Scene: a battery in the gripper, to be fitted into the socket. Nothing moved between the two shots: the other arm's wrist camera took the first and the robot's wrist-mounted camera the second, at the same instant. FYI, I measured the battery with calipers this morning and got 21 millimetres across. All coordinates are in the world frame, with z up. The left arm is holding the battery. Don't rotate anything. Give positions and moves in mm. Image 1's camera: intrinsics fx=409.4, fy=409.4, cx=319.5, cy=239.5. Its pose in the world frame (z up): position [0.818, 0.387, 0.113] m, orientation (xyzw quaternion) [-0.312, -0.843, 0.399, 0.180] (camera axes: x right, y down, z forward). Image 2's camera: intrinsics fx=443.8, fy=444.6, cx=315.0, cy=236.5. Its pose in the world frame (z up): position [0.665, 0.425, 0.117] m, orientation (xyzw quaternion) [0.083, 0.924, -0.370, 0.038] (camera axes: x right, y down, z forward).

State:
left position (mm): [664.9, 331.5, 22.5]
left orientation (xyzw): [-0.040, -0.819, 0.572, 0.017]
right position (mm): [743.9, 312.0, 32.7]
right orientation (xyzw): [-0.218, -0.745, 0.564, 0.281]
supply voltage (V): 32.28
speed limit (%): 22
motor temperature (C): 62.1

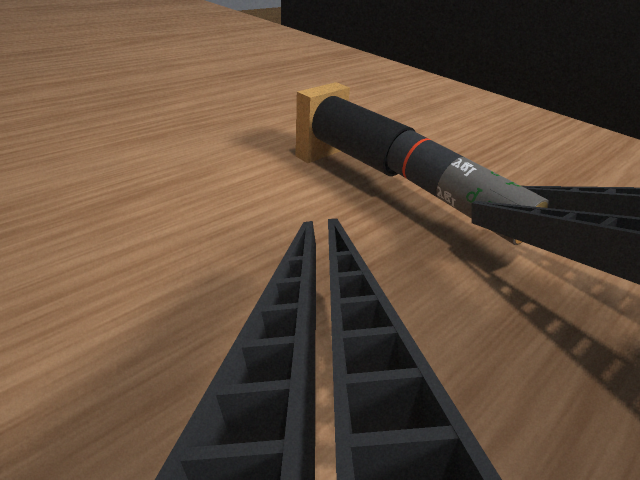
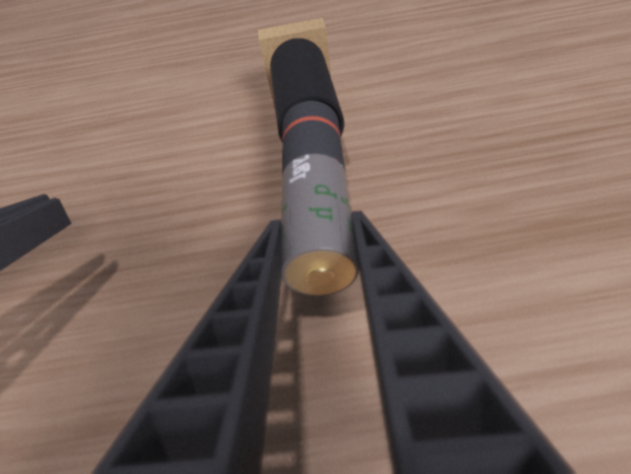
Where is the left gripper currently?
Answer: [664.9, 331.5, 22.5]
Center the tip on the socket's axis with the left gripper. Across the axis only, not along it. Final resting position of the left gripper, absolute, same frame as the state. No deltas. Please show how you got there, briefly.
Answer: Now at [664.9, 331.5, 22.5]
Move by [-0.2, 0.0, -1.5]
x: 664.9 - 0.2 = 664.7
y: 331.5 + 0.0 = 331.5
z: 22.5 - 1.5 = 21.0
Answer: [664.7, 331.5, 21.0]
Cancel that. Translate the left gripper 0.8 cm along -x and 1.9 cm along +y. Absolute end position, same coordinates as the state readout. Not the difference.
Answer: [656.9, 350.5, 22.5]
